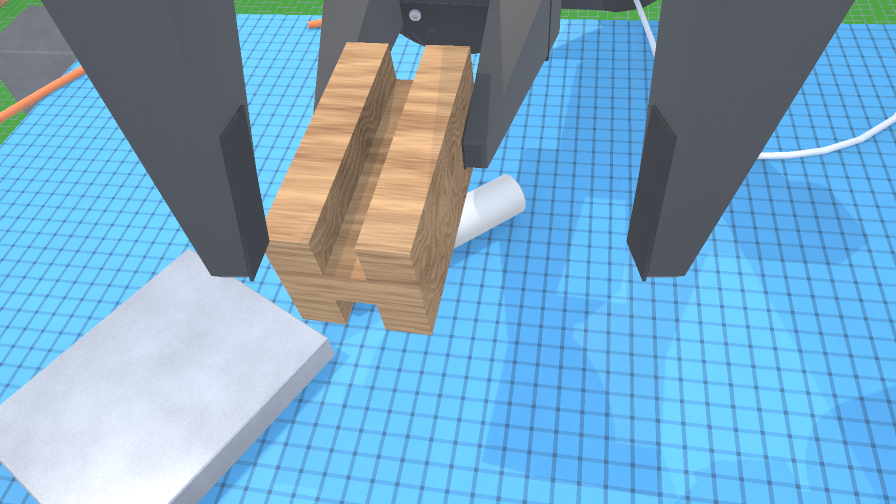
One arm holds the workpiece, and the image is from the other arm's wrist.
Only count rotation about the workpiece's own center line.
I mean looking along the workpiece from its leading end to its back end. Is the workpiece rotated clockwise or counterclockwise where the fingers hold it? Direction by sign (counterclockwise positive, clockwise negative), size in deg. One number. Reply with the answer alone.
+2
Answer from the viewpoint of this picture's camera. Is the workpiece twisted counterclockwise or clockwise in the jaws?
Counterclockwise
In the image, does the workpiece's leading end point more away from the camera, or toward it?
Toward
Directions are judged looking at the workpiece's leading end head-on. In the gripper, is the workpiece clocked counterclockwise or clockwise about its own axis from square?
Counterclockwise
